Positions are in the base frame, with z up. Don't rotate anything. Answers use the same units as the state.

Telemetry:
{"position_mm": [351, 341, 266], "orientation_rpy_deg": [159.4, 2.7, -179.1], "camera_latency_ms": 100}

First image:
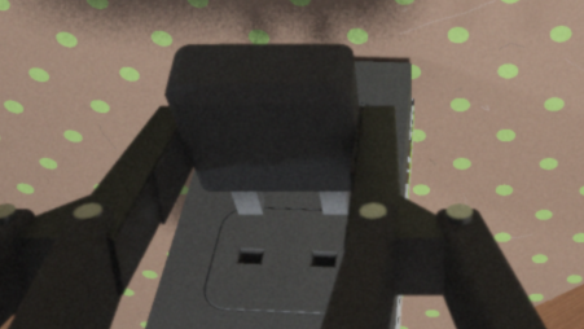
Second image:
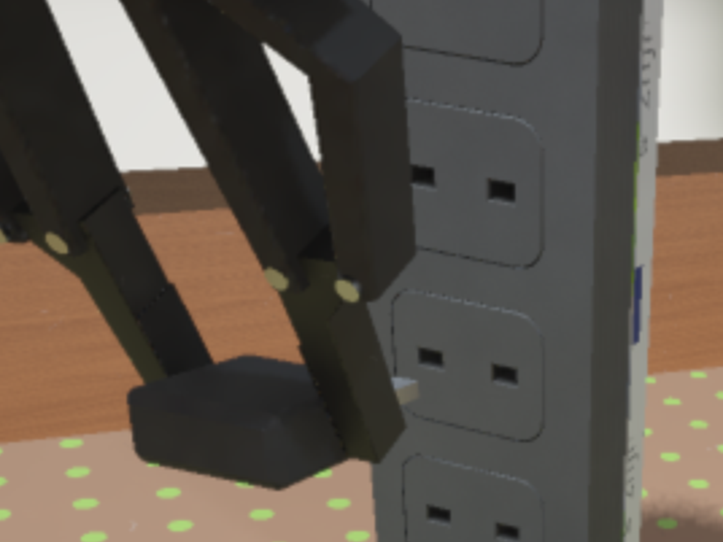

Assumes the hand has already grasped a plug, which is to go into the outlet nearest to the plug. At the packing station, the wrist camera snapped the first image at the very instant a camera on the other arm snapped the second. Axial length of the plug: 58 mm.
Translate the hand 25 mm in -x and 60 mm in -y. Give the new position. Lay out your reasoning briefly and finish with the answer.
Now at [351, 341, 266]
Move by [-25, -60, 0]
x: 351 - 25 = 326
y: 341 - 60 = 281
z: 266 + 0 = 266
=> [326, 281, 266]
